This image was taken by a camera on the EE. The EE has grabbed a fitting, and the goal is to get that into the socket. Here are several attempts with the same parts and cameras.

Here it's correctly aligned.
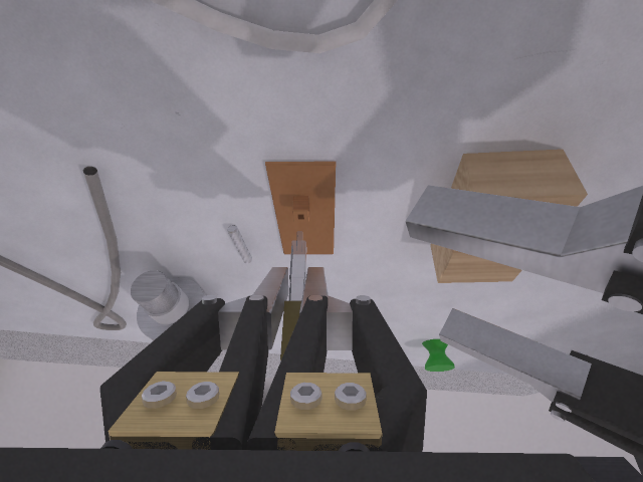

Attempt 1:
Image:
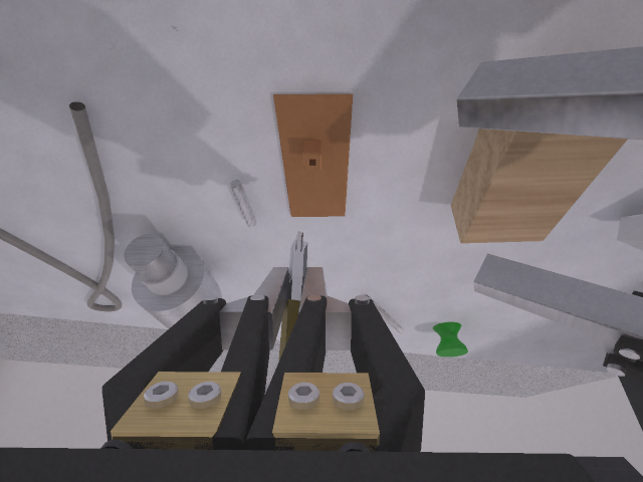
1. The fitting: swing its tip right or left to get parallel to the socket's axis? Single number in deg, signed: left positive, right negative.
0
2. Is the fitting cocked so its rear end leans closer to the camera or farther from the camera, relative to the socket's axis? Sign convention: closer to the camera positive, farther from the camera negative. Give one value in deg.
0
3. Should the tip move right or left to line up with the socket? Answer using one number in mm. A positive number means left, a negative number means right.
-4.3
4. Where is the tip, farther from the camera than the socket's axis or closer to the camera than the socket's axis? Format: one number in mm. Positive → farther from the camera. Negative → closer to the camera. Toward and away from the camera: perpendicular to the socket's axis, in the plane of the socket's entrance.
27.7
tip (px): [299, 233]
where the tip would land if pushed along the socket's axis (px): [301, 202]

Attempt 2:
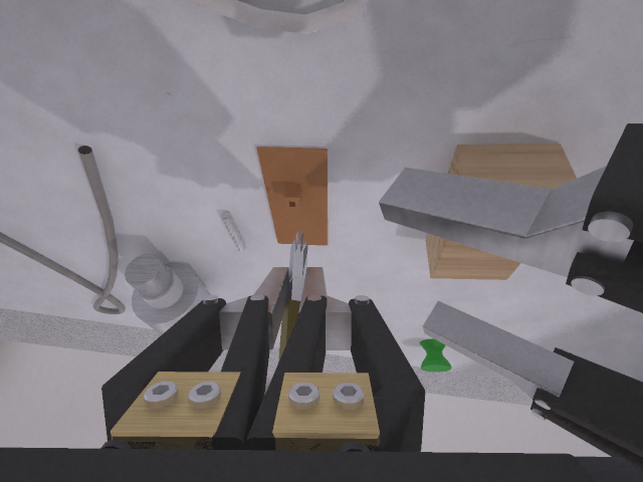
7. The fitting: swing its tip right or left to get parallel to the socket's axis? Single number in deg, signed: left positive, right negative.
-3
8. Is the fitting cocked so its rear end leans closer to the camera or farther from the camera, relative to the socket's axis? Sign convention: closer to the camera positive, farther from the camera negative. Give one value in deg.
1
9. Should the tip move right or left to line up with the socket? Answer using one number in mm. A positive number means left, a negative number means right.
5.4
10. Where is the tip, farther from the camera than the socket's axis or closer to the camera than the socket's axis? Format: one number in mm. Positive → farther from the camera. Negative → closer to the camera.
3.3
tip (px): [299, 233]
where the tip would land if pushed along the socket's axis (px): [302, 209]

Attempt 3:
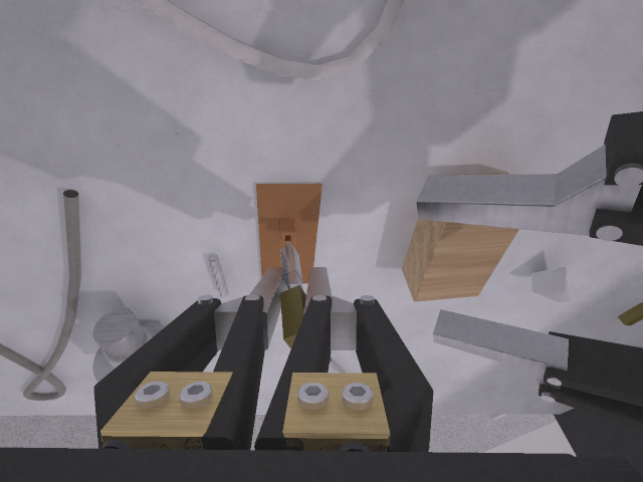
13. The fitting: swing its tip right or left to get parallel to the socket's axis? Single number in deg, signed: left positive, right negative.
-1
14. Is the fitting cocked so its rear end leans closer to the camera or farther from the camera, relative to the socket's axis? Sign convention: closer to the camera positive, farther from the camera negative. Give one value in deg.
10
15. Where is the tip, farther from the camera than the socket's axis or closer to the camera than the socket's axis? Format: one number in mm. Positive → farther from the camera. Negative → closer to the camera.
-1.6
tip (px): [288, 244]
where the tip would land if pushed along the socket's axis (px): [288, 236]

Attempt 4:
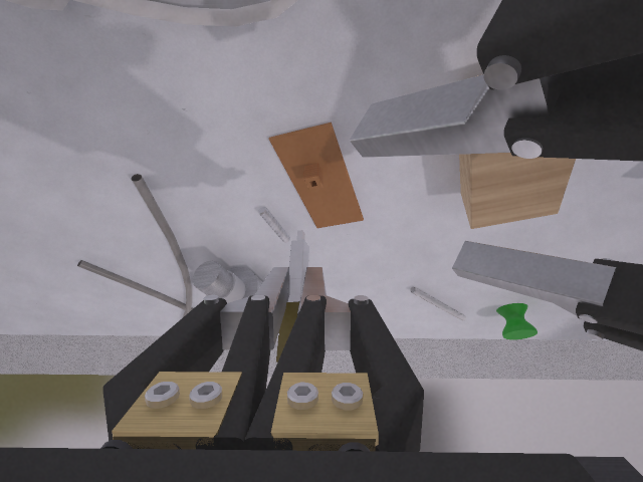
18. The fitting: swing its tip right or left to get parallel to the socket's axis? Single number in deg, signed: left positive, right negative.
1
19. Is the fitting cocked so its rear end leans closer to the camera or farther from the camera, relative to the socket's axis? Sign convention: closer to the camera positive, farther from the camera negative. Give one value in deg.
-3
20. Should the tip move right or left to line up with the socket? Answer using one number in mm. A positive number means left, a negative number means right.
-5.0
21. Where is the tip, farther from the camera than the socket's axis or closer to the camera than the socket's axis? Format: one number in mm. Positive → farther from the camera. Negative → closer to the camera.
1.2
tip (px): [301, 232]
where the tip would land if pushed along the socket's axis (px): [303, 184]

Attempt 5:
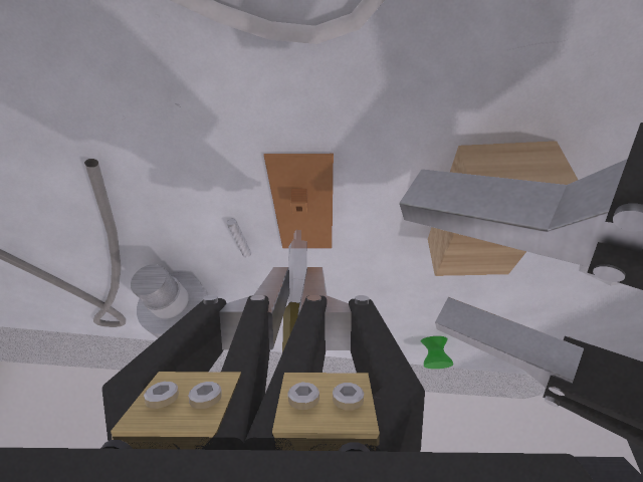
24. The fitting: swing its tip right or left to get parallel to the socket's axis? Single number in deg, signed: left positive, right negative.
-2
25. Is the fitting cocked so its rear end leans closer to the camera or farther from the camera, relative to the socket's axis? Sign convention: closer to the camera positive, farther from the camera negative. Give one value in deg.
-4
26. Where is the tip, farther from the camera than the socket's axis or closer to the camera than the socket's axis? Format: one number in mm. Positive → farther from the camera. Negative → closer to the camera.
-1.2
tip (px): [297, 231]
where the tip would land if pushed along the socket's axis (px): [299, 207]

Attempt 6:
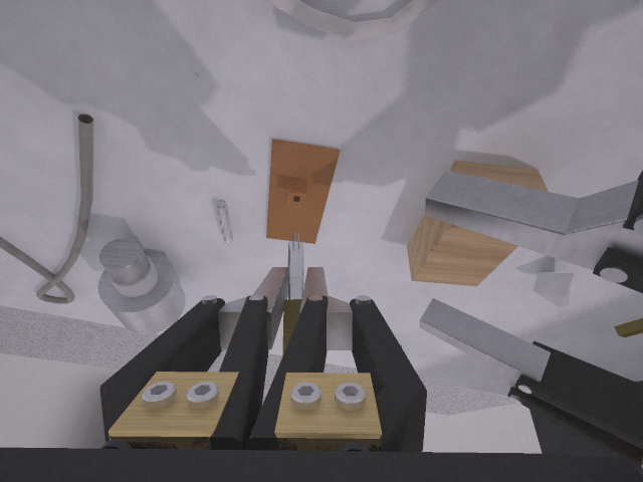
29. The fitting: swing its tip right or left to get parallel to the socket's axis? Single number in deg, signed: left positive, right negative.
-4
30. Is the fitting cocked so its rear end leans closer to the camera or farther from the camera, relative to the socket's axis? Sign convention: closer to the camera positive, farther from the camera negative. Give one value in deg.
1
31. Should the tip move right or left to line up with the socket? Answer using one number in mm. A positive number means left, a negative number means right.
1.4
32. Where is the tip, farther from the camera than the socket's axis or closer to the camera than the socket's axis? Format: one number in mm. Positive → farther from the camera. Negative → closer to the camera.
3.1
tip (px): [296, 234]
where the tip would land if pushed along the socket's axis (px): [299, 203]

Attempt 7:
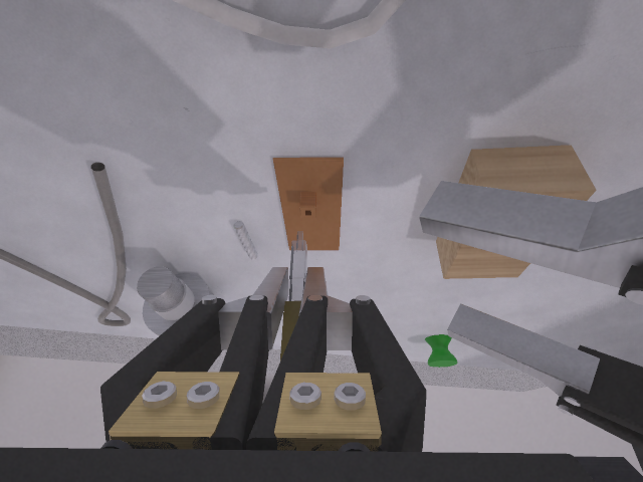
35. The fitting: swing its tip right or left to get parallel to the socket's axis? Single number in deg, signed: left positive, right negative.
0
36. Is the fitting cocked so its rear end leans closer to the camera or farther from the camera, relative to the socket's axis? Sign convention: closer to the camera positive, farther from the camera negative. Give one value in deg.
0
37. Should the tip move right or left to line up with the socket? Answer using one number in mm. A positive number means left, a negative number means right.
-3.3
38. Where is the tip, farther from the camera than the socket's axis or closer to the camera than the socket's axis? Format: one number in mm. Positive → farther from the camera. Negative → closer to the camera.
0.7
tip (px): [300, 232]
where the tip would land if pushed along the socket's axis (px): [301, 213]
